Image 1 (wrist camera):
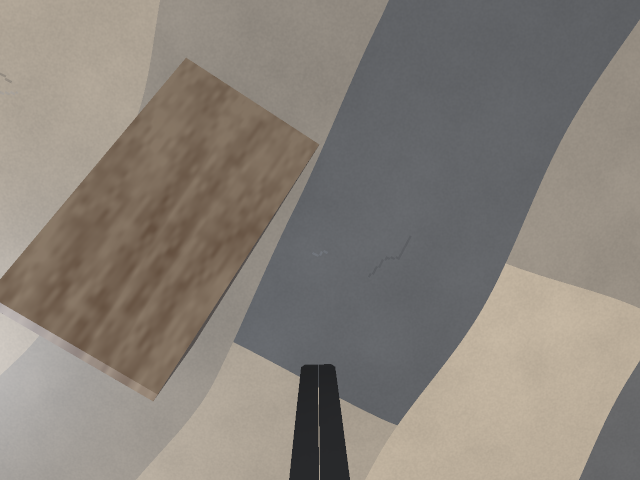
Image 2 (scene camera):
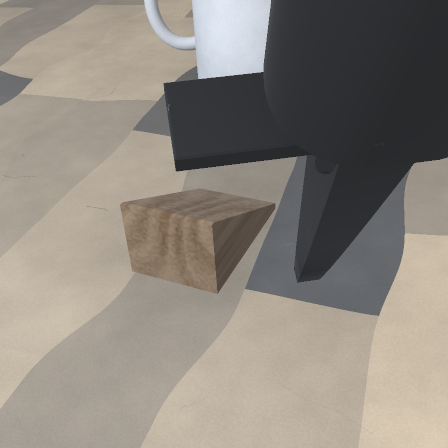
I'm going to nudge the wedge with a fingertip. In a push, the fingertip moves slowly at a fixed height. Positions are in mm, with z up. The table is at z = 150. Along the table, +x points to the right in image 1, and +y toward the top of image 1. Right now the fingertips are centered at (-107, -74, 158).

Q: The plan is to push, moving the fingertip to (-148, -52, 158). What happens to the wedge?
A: It slides, and turns clockwise by about 15° (seen from above).

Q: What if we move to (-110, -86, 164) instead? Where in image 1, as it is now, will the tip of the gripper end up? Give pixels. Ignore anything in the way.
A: (309, 420)

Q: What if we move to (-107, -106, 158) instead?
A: (318, 471)

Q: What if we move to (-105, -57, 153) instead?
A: (325, 309)
